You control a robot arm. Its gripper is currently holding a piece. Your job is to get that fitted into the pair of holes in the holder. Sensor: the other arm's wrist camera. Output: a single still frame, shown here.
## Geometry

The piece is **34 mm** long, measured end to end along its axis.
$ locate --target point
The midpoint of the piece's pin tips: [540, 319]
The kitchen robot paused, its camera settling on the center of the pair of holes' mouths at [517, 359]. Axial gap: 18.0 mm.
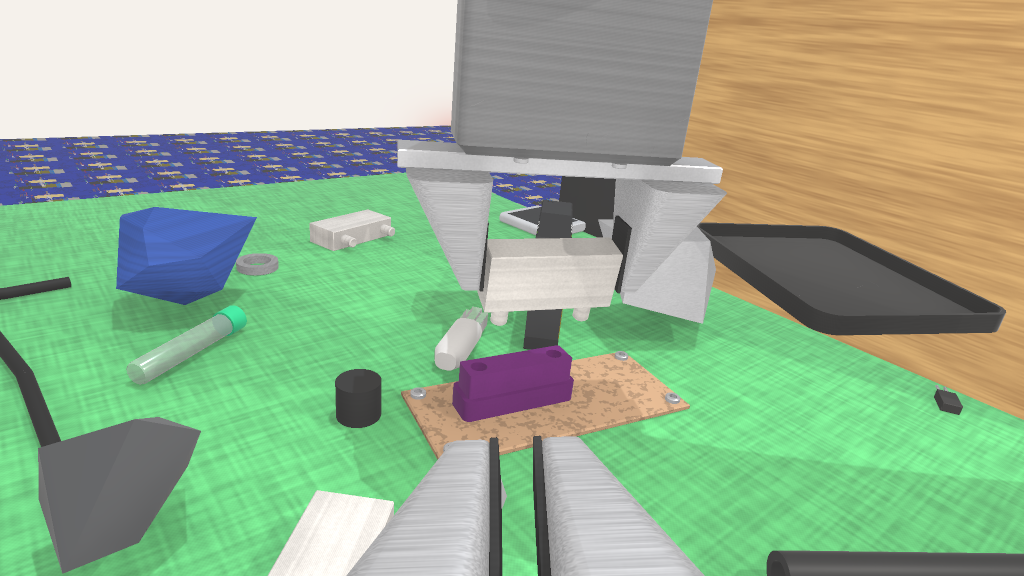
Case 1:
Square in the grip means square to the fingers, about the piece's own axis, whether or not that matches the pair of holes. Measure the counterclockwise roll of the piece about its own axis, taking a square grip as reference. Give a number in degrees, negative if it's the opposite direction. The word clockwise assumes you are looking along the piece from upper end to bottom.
5.4

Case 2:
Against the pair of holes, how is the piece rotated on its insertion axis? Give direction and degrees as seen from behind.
Clockwise 10.8°

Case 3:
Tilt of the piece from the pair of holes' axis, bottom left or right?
Left

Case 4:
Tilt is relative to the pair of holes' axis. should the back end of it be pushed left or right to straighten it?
left

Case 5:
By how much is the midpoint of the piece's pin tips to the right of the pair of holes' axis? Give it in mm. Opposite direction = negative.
7

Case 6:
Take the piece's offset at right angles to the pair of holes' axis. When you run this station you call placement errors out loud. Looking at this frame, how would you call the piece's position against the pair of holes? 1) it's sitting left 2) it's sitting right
2

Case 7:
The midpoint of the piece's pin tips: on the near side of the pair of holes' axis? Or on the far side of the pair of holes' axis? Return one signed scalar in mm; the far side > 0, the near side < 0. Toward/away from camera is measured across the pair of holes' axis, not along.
3

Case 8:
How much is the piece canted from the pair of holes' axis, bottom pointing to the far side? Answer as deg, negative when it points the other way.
10.9

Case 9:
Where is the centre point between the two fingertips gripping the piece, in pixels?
[547, 284]

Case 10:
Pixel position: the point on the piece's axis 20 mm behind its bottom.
[548, 277]

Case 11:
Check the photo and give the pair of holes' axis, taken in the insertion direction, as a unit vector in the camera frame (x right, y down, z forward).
[-0.09, 0.91, 0.40]

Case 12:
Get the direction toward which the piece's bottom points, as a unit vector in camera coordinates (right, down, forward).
[-0.14, 0.81, 0.57]

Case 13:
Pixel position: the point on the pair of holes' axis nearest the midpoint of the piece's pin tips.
[521, 320]

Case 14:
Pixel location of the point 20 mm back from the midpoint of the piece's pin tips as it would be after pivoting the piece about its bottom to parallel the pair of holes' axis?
[545, 272]

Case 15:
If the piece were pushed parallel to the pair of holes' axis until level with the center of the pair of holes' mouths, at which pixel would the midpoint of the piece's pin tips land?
[535, 358]

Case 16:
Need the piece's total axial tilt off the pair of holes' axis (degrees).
11.4
